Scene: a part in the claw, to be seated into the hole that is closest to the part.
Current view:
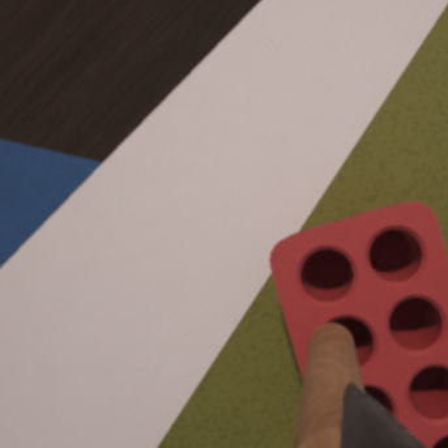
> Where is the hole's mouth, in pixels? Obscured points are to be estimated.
x=347, y=345
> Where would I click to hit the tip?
x=331, y=345
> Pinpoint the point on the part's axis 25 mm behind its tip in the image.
x=332, y=364
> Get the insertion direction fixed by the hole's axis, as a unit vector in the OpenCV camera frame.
[0.00, 0.00, 1.00]
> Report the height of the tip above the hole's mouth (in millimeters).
1.4 mm
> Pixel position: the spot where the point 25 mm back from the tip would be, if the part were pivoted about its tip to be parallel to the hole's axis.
x=331, y=364
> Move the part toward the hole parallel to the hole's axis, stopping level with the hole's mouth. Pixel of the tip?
x=331, y=345
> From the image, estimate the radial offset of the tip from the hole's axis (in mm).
7.6 mm
